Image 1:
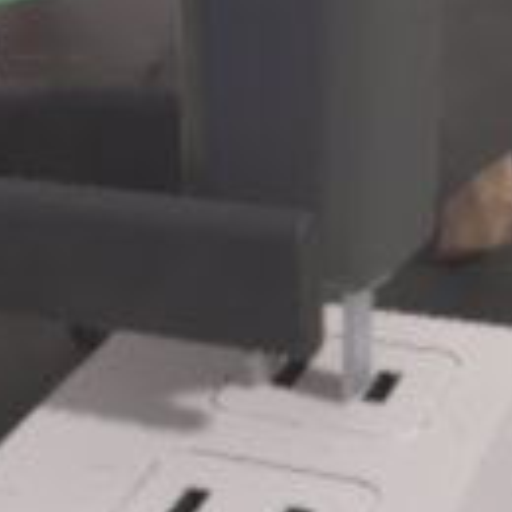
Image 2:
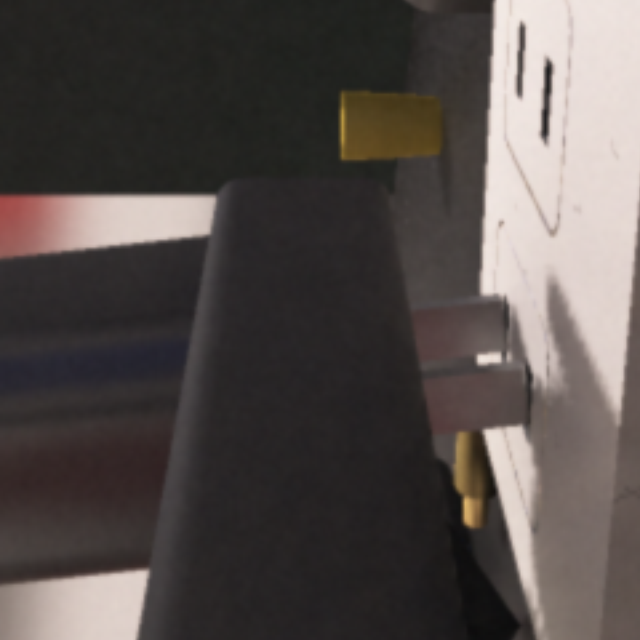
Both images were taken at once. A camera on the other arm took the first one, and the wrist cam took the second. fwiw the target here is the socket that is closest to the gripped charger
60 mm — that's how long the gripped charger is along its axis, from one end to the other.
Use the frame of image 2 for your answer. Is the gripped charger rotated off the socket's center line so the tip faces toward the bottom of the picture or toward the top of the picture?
Up

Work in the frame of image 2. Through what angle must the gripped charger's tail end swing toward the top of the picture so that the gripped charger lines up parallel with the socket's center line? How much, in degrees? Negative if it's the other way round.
+5.5

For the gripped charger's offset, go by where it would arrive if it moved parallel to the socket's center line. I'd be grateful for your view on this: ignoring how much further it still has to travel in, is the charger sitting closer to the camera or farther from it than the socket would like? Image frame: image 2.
closer

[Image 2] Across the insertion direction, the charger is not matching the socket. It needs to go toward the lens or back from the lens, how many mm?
Back from the lens, 3.4 mm.

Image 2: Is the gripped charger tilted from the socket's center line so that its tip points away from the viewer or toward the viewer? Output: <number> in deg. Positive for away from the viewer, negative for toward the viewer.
-4.5

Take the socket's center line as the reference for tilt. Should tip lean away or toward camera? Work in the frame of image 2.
away

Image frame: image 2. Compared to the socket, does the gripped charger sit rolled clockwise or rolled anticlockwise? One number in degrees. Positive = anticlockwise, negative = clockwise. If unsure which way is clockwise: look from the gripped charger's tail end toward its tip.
-0.6

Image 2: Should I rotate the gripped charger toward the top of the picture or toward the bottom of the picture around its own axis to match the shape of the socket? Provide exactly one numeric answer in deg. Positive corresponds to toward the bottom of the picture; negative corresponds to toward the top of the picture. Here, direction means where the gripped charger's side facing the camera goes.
-0.6
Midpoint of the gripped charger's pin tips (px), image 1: (311, 383)
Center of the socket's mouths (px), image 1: (335, 379)
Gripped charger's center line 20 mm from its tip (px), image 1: (310, 236)
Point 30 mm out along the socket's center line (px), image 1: (322, 166)
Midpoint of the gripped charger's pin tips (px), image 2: (515, 355)
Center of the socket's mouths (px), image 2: (515, 365)
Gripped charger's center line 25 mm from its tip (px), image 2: (273, 382)
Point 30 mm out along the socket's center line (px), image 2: (229, 367)
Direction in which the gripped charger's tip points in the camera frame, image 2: [0.99, -0.11, -0.01]
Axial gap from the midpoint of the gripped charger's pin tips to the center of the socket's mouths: 0.6 mm
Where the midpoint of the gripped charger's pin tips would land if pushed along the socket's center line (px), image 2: (521, 355)
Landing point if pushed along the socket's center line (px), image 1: (311, 387)

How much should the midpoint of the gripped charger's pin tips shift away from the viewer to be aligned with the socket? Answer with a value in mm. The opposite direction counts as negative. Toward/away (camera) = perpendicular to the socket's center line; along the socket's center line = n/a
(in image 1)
+1.5

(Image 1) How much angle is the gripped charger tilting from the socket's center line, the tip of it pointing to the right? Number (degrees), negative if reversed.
-3.6

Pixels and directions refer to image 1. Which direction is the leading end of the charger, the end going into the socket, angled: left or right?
left
